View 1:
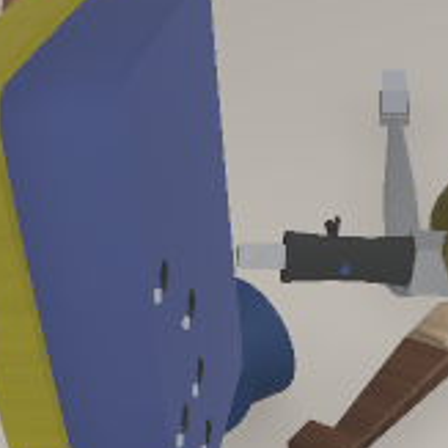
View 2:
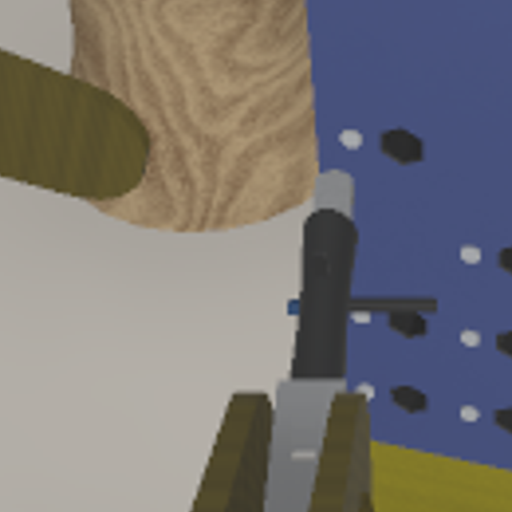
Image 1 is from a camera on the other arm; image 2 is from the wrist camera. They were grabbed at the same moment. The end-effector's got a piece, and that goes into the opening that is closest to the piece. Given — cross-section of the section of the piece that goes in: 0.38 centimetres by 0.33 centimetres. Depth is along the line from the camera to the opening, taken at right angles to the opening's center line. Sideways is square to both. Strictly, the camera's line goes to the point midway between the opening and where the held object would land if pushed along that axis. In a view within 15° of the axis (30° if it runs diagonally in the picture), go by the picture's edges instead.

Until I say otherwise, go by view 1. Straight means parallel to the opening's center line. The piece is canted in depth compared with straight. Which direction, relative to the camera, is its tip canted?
Toward the camera
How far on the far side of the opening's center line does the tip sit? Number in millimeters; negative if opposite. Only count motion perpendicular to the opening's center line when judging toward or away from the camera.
-4.8
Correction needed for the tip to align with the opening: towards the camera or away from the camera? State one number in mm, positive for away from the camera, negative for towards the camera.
+4.8
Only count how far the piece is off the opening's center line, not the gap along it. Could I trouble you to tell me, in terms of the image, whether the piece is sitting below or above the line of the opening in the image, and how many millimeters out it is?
Above, 2.7 mm
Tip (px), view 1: (237, 255)
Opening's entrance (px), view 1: (164, 275)
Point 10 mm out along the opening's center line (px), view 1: (238, 276)
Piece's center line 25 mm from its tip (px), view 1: (428, 262)
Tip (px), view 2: (335, 179)
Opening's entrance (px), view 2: (402, 146)
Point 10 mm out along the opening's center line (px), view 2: (369, 219)
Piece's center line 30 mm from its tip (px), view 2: (307, 488)
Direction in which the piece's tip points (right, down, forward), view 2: [0.01, -0.81, 0.59]
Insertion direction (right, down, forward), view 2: [0.24, -0.68, 0.69]
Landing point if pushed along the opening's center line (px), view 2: (372, 102)
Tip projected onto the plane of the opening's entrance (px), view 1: (155, 255)
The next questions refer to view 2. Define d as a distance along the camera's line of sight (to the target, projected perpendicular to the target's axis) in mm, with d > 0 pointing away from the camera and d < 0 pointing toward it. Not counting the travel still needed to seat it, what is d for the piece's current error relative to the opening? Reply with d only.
-3.6
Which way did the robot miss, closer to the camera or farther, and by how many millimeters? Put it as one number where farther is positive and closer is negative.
-3.6 mm
